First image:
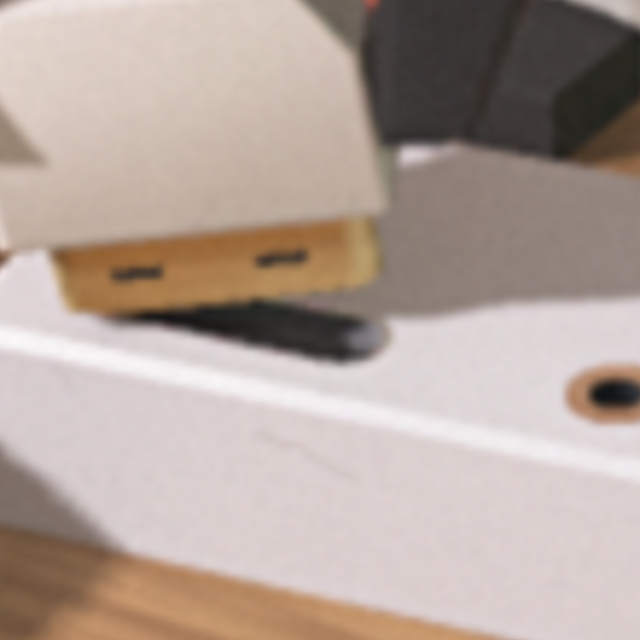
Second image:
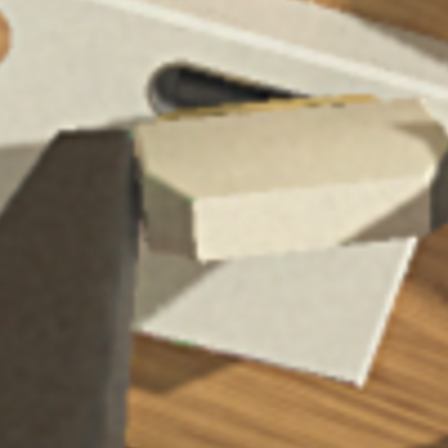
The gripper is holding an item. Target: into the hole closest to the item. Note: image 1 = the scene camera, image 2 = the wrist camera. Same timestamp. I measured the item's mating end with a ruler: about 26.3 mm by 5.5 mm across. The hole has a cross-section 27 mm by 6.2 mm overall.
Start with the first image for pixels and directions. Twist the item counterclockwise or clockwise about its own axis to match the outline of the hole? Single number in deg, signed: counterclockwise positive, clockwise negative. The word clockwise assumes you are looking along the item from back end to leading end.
-20
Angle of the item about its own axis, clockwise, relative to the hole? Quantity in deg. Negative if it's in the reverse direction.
-20
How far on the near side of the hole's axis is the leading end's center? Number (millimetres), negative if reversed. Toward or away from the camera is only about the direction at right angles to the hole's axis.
0
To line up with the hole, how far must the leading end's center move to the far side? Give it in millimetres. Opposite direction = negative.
0
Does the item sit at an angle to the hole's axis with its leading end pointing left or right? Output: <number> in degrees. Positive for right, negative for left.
7
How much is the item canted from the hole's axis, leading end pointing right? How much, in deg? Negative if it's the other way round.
7
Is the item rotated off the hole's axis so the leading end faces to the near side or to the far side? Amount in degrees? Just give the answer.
1° to the far side
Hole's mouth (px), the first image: [227, 314]
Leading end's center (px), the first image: [222, 283]
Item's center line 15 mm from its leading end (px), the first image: [181, 125]
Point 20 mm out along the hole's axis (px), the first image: [203, 97]
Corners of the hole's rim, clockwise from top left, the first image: [98, 265], [394, 324], [361, 366], [62, 305]
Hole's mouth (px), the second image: [268, 116]
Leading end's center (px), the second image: [270, 124]
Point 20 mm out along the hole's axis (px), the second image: [276, 187]
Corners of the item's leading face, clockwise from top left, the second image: [151, 112], [383, 90], [384, 136], [155, 159]
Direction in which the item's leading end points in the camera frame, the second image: [-0.19, -0.35, 0.92]
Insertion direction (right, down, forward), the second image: [-0.08, -0.40, 0.91]
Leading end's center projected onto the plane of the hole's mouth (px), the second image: [268, 114]
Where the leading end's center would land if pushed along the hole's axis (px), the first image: [226, 316]
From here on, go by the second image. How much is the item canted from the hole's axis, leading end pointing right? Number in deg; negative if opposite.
-7
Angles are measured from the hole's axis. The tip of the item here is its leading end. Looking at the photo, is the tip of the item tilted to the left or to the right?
To the left.
